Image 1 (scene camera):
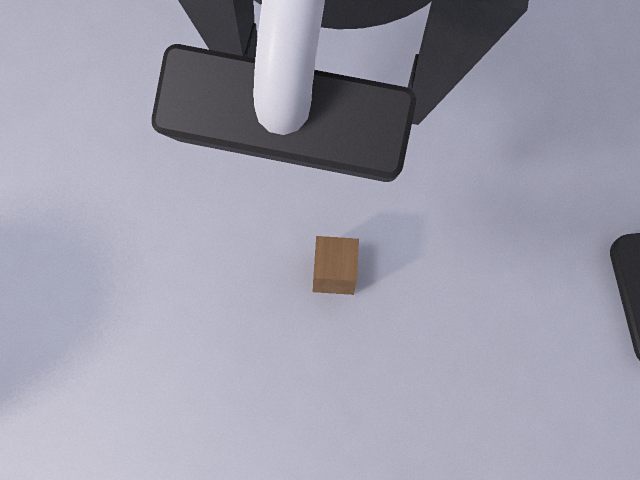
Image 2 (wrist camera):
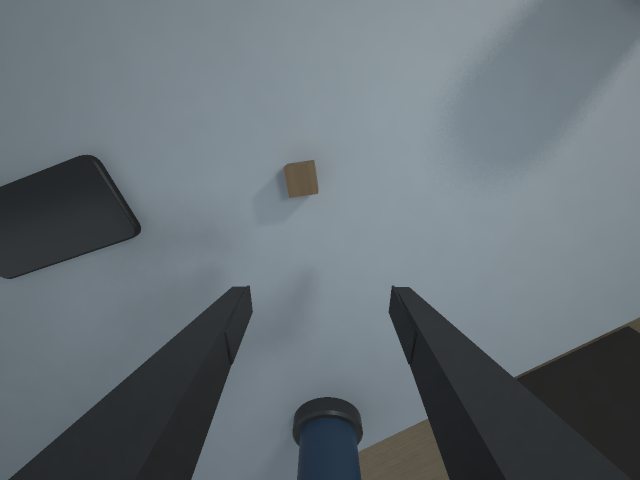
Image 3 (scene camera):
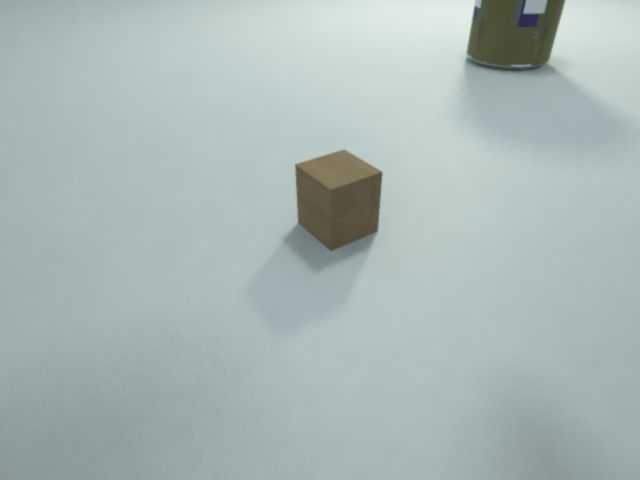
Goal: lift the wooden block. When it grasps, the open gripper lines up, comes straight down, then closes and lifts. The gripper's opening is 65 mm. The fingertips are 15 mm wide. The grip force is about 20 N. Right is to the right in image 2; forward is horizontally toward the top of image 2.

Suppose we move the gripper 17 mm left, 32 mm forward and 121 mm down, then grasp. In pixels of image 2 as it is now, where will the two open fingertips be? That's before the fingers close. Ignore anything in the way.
[262, 184] and [338, 184]

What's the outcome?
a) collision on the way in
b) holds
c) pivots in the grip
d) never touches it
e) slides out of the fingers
b
